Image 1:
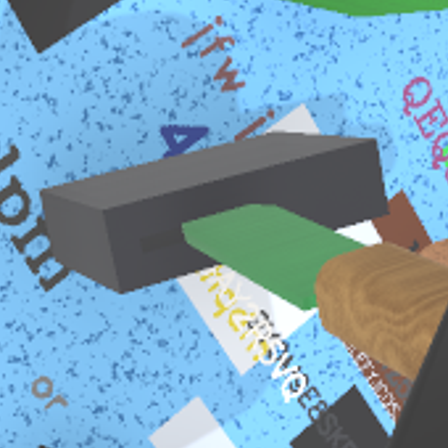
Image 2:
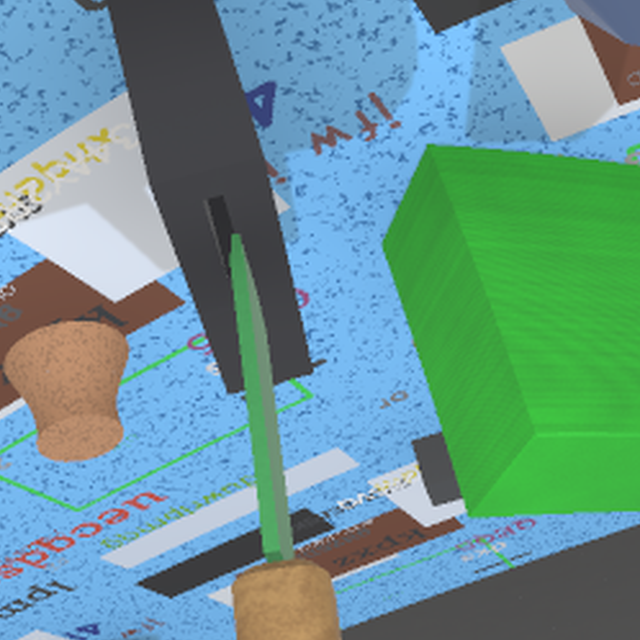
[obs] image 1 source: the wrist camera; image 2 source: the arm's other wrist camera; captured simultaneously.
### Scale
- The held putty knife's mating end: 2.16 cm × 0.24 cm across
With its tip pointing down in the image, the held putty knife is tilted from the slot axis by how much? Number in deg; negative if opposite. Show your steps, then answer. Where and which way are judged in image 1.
Tip at (217, 216)
50 mm back along its center line: (325, 270)
If it were straight, that would be at (325, 242)
The difference has a component of 27.4 px down in the image
At about 5.54 px/mm, that's 27.4 / 5.54 = 4.9 mm
Its back end leans asin(4.9 / 50) = 6° that way, so its tip points up in the image
Answer: -6
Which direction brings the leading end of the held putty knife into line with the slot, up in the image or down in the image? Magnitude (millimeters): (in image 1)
Down, 5.0 mm
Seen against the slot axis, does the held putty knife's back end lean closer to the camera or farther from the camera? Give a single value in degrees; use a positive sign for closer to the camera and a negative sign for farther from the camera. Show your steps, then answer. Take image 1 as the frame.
If it were straight, the held putty knife would be seen about 24° from end-on
It's seen about 26° from end-on
Its back end leans 26 - 24 = 2° farther from the camera, so its tip points closer to the camera
Answer: -2
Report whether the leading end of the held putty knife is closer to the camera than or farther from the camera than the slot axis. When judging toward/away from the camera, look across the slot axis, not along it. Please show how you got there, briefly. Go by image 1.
Image 1: tip at (217, 216), slot at (188, 232)
Image 2: tip at (244, 263), slot at (225, 238)
Let g be the gap along the axis, d the offset away from image 1's camera, and s the offset downward in image 1
s ≈ -5.0 mm
In image 1 it looks 5.1 mm out along the axis: 0.38 g + 0.92 d + 0.02 s = 5.1
In image 2 it looks 5.2 mm out along the axis: 0.77 g + 0.57 d - 0.29 s = 5.2
Solving: g = 1.0 mm, d = 5.2 mm
Answer: Farther
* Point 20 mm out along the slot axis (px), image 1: (225, 243)
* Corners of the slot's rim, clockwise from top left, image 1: (139, 238), (233, 212), (236, 227), (143, 253)
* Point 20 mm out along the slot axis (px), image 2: (249, 328)
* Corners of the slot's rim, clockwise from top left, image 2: (202, 200), (223, 194), (246, 273), (227, 278)
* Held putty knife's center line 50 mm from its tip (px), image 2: (275, 511)
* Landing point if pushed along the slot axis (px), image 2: (243, 259)
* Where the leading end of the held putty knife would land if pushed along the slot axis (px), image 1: (215, 216)
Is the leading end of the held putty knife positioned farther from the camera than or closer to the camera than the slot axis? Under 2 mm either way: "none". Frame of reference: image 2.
Farther
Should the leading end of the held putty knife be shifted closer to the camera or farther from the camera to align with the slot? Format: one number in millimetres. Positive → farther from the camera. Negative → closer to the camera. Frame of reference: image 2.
-6.9
